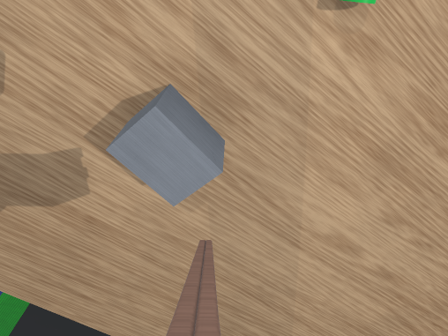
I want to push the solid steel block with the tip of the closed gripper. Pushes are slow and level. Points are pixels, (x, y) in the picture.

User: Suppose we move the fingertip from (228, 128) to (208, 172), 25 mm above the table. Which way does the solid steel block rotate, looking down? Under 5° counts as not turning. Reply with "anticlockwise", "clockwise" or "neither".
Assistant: clockwise
